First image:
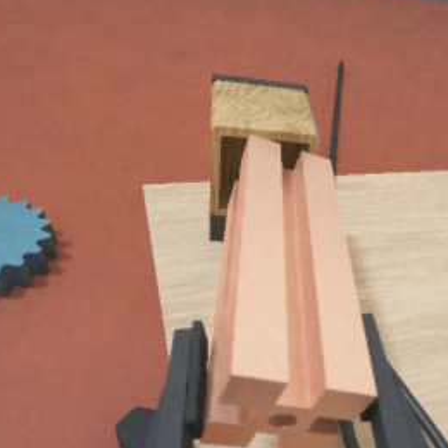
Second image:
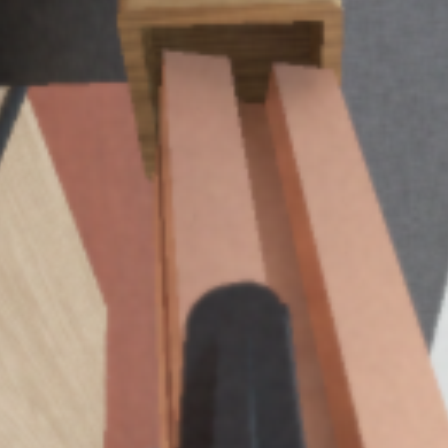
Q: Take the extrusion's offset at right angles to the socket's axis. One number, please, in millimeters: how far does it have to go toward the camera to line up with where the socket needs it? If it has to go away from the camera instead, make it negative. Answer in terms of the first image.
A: +1 mm
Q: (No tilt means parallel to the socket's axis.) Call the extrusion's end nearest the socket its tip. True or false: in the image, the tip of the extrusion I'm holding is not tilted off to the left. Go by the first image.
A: True
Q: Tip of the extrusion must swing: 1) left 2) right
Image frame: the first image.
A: 1
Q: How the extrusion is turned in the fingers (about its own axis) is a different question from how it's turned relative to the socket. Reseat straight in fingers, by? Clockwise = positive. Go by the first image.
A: -21°
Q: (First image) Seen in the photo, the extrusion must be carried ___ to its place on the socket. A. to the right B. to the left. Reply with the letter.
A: B
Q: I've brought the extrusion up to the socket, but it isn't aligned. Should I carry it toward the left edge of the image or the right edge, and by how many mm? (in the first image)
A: The left edge, 5 mm
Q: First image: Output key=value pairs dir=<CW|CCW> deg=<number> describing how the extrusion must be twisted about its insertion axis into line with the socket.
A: dir=CCW deg=11
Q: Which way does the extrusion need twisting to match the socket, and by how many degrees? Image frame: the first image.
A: Counterclockwise, 11°
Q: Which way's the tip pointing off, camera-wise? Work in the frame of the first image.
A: Away from the camera.
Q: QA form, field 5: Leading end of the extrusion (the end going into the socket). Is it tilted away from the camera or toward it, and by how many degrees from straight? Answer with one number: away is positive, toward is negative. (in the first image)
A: 4°
